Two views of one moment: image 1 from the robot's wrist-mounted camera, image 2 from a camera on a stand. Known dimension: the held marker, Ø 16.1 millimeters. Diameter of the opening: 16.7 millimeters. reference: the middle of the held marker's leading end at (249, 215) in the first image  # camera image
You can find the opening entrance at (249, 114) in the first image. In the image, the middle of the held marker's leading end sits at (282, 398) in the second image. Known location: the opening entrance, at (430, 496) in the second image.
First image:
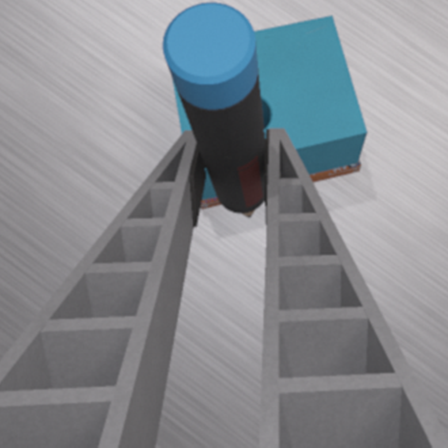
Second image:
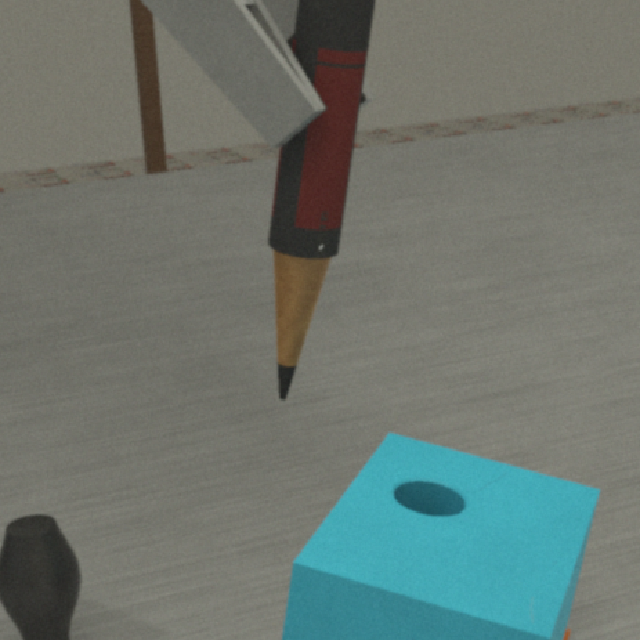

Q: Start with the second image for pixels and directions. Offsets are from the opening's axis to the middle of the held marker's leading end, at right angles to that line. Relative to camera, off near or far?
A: Far
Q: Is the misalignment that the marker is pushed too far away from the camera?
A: Yes
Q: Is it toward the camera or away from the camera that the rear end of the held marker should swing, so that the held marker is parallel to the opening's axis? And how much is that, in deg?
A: 0°
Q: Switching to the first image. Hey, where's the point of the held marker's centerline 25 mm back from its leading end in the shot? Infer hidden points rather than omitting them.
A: (245, 197)
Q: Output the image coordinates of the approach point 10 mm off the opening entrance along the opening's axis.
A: (248, 105)
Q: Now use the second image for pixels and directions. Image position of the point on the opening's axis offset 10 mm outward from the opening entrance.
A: (437, 458)
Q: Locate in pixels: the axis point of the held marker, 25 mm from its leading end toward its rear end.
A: (295, 301)
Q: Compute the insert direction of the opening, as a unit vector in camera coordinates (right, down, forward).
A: [-0.15, 0.91, 0.39]
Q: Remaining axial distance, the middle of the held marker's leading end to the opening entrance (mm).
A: 10 mm
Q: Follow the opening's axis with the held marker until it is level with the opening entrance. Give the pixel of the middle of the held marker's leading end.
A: (277, 437)
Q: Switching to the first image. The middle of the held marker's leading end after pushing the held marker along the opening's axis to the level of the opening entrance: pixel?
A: (250, 222)
